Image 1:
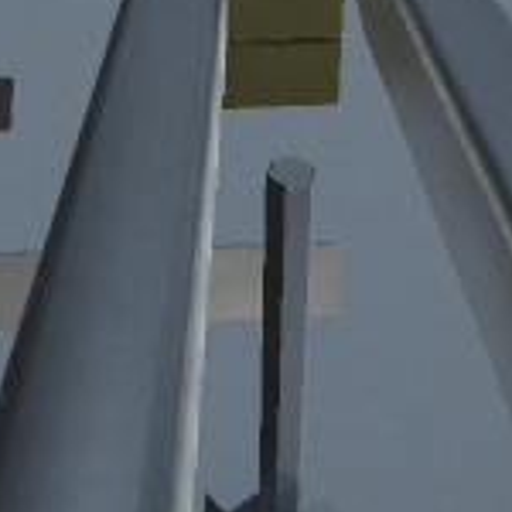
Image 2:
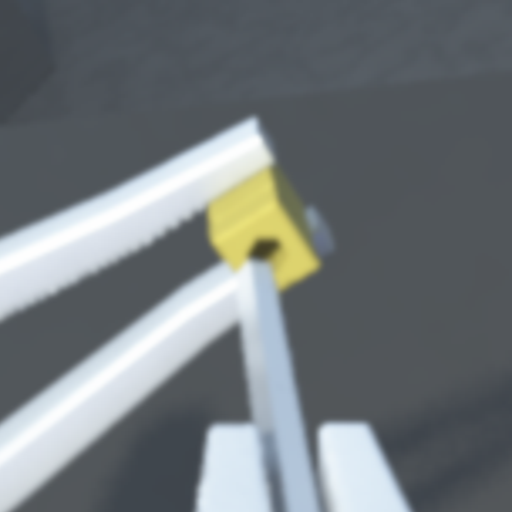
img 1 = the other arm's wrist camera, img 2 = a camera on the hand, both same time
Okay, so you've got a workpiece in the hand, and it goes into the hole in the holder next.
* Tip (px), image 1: [291, 171]
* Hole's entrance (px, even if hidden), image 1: [275, 75]
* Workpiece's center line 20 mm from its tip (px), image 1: [286, 327]
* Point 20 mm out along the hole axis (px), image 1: [270, 244]
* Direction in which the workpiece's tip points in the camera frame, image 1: [0.04, -0.86, -0.51]
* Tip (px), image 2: [256, 278]
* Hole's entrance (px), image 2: [267, 255]
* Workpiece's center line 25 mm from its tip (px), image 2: [270, 367]
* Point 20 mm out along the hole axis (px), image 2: [278, 316]
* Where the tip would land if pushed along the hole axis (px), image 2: [251, 250]
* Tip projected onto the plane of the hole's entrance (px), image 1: [294, 83]
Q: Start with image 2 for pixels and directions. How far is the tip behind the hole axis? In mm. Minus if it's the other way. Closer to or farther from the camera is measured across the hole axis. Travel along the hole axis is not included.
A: -1.0
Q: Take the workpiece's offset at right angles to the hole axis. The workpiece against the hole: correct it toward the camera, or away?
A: away
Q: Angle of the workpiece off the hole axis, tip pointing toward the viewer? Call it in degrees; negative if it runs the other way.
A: 0
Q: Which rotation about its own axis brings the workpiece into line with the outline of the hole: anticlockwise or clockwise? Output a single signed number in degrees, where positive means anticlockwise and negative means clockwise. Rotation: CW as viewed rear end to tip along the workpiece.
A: 13
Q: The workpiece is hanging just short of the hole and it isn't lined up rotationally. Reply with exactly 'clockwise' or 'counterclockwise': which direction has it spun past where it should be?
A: clockwise
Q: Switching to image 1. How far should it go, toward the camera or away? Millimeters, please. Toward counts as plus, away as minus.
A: -1.0 mm
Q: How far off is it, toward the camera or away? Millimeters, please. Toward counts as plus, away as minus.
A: +1.0 mm
